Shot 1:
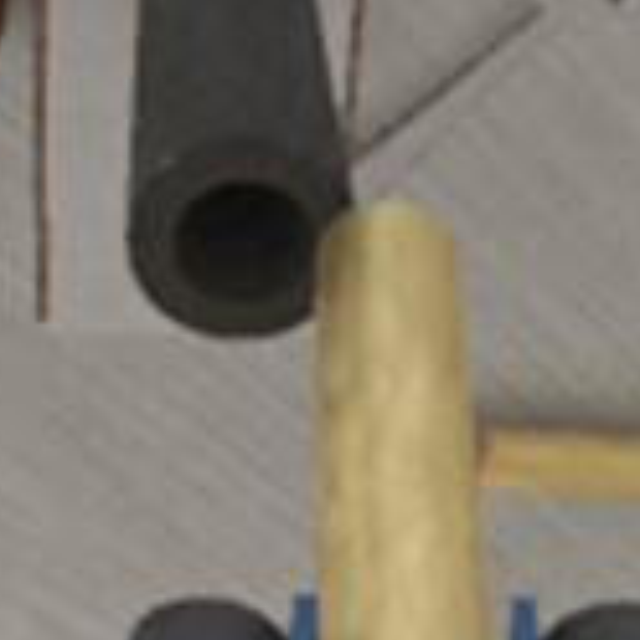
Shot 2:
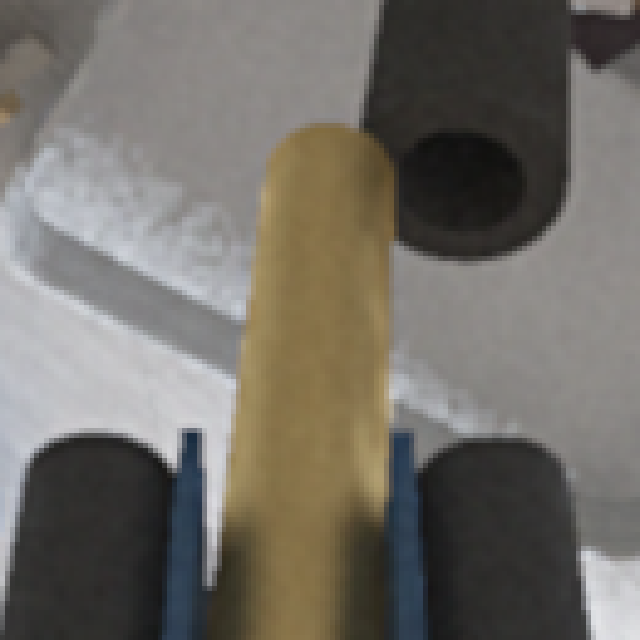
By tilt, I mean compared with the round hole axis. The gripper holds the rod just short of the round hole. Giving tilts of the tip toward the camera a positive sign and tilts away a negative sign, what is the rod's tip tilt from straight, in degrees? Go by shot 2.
-8°
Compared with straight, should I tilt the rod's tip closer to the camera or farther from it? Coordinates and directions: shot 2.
Closer to the camera.
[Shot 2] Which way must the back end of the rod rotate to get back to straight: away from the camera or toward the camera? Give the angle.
Away from the camera, 8°
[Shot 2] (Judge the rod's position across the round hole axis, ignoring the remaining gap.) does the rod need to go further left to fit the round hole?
no
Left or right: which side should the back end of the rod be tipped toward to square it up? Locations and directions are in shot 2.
Left
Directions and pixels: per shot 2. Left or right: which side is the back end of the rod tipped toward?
Right
